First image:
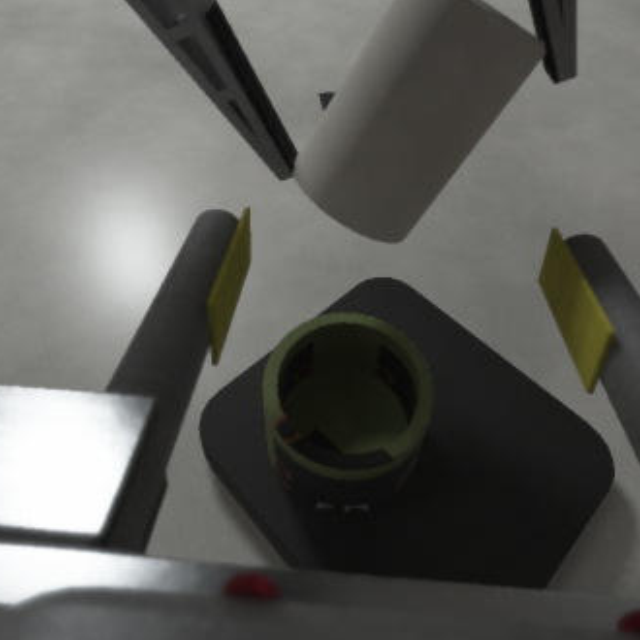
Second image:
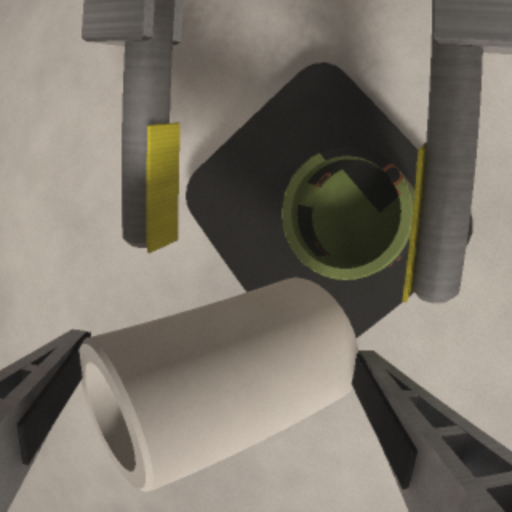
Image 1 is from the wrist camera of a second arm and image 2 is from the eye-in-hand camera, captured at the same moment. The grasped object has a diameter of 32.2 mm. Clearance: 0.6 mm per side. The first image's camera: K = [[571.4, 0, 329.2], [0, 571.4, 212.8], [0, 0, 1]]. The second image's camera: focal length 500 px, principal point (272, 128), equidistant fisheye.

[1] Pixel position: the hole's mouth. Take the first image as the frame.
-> (348, 382)
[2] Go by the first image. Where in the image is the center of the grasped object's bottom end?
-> (350, 198)
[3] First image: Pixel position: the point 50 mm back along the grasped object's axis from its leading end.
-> (479, 9)
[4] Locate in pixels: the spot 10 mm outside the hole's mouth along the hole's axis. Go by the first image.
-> (351, 359)
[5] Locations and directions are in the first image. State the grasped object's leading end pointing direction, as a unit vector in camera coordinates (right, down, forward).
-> [-0.51, 0.76, 0.40]
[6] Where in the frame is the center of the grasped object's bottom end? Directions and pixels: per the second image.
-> (308, 340)
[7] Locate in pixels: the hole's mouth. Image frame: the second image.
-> (344, 212)
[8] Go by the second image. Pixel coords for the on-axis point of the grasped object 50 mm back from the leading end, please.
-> (114, 415)
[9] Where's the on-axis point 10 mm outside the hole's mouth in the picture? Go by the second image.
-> (336, 210)
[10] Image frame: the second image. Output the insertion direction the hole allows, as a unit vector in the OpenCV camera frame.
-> [0.37, 0.20, 0.91]
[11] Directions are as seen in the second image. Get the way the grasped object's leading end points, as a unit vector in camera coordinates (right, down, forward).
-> [0.77, -0.07, 0.63]
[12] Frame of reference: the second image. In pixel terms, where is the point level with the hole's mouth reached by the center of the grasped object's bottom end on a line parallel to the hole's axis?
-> (337, 321)
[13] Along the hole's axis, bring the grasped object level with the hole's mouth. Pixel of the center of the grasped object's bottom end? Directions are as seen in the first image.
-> (344, 273)
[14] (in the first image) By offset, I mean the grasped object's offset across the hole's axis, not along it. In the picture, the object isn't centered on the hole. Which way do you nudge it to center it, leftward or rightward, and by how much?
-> Rightward, 3.9 mm
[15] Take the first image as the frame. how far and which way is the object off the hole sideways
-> 3.9 mm left
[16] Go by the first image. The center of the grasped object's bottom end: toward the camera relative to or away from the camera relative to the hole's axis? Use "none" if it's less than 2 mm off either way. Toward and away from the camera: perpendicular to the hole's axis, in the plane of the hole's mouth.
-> away
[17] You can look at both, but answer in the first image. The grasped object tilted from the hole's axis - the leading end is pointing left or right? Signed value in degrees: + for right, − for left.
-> -27
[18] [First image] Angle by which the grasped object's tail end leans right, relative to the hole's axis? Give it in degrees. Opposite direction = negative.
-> 27
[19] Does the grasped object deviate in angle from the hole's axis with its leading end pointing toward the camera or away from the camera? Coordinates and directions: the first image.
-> toward
